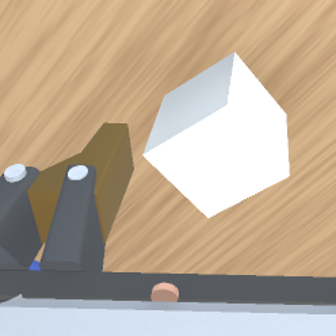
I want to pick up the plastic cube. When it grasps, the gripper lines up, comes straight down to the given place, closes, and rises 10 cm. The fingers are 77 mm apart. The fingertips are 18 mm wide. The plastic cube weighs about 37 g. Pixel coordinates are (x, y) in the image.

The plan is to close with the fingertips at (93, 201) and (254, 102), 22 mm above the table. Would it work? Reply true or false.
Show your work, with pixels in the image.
Way in: clear.
The fingers overlap it by 12 mm from their tips.
Width at the pads: 34 mm
Once gripped, the pads press on it head-on.
Weight: about 37 g
Center of mass: (221, 132), 6 mm horizontally from the middle of where it's gripped
The pads can hold that.
Answer: true
